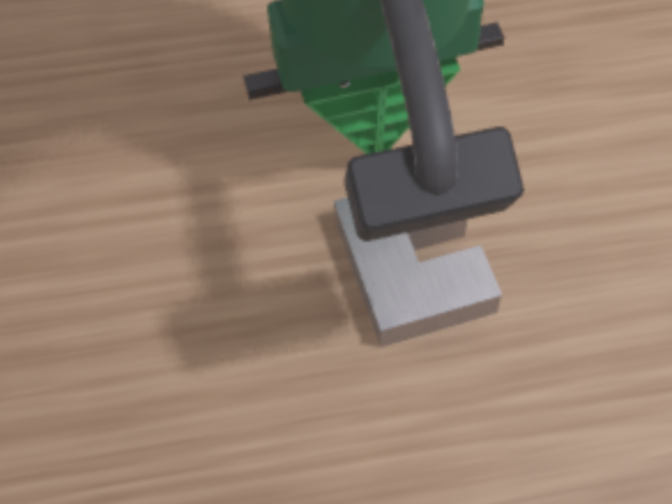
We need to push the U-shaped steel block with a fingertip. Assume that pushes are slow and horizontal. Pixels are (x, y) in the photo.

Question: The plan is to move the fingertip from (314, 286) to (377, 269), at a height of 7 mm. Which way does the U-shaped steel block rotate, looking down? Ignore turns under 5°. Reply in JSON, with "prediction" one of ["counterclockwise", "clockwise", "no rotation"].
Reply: {"prediction": "no rotation"}
